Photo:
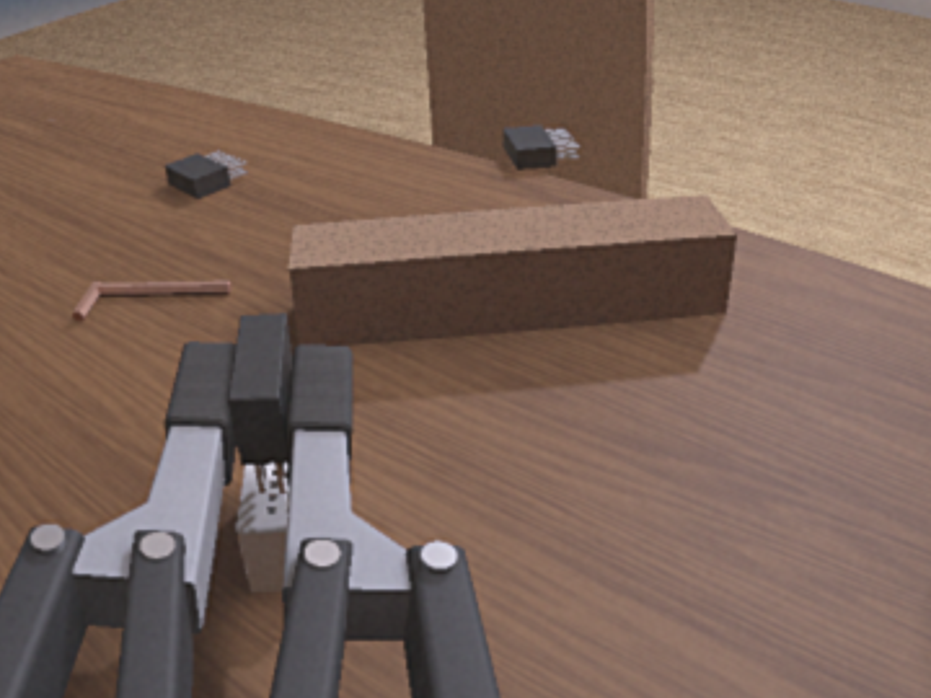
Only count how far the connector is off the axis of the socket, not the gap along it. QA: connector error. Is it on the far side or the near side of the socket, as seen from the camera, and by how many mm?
Near side, 3 mm
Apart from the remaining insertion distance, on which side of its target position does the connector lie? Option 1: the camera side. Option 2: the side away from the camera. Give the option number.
1
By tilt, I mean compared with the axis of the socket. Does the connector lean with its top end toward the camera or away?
toward
